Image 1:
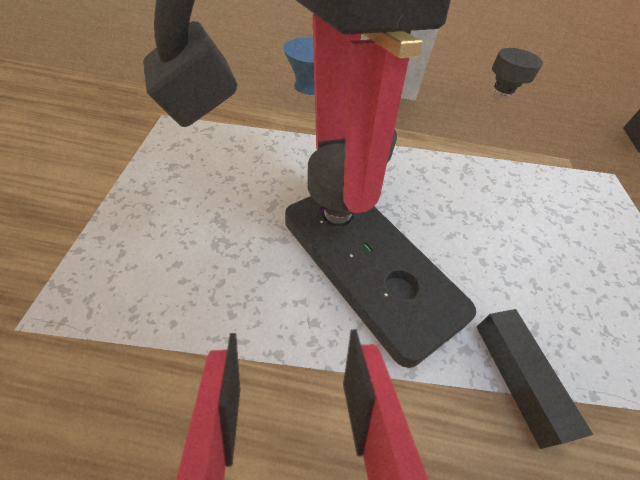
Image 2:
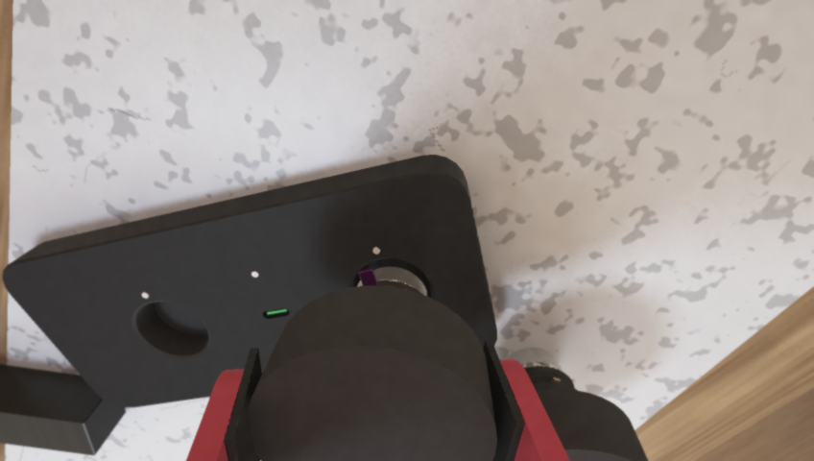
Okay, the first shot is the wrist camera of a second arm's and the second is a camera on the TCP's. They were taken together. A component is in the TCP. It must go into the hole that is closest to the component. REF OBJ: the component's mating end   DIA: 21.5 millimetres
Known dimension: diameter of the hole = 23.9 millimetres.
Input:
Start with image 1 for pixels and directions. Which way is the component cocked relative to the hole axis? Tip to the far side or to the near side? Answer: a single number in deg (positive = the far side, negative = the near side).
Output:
1
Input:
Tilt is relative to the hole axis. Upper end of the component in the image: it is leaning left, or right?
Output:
left
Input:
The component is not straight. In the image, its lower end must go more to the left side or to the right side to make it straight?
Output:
left
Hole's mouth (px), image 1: (337, 214)
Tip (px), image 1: (337, 213)
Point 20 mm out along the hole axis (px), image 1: (340, 196)
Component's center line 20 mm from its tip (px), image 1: (340, 196)
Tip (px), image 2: (391, 295)
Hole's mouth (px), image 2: (391, 293)
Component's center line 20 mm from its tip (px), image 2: (385, 341)
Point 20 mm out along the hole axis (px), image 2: (384, 341)
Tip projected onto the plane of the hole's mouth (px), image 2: (392, 294)
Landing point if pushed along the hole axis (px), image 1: (337, 214)
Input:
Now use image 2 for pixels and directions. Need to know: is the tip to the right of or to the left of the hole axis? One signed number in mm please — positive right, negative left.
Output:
0.2
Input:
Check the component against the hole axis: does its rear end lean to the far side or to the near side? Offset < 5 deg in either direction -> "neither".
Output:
neither
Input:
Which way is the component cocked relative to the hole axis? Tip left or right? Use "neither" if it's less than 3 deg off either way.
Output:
neither
